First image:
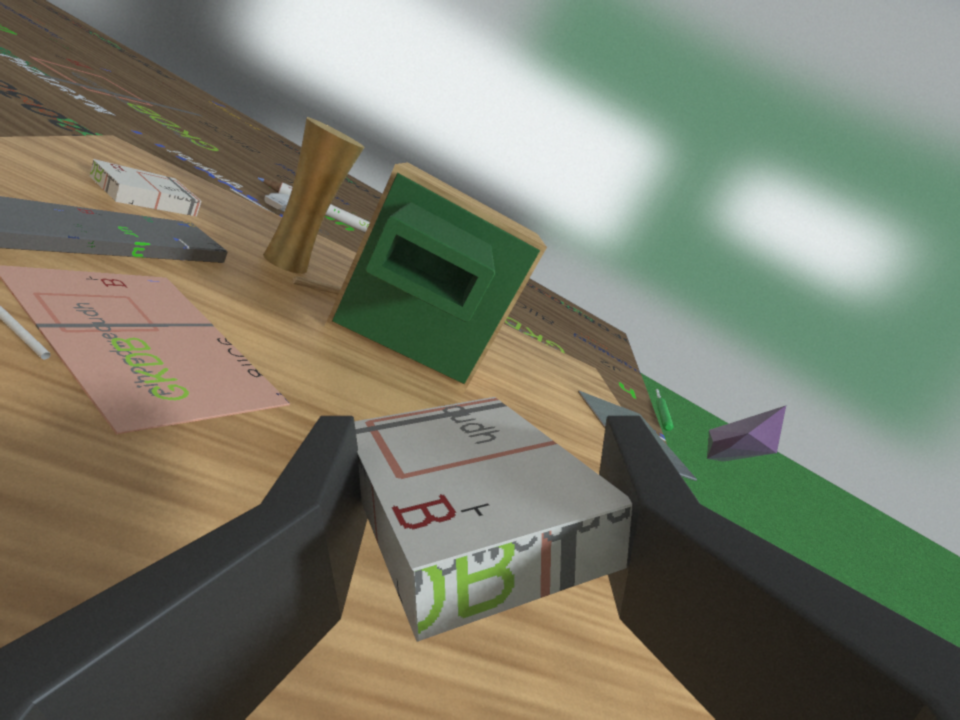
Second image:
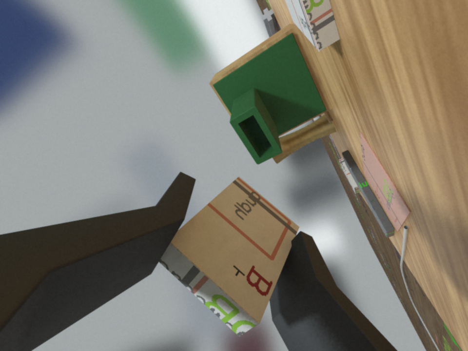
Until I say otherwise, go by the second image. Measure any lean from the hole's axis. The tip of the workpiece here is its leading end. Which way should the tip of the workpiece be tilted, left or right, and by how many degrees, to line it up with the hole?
Left, 22 degrees
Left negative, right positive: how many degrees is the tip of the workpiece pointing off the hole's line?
22°
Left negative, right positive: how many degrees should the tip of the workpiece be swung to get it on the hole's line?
-22°
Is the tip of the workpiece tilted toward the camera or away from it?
away
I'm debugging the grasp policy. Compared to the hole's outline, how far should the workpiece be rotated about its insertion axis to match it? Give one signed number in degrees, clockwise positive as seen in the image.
28°
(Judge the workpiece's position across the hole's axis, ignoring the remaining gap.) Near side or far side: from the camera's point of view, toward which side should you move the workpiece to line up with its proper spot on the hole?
Far side
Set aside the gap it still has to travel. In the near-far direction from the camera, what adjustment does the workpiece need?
Move it farther from the camera.
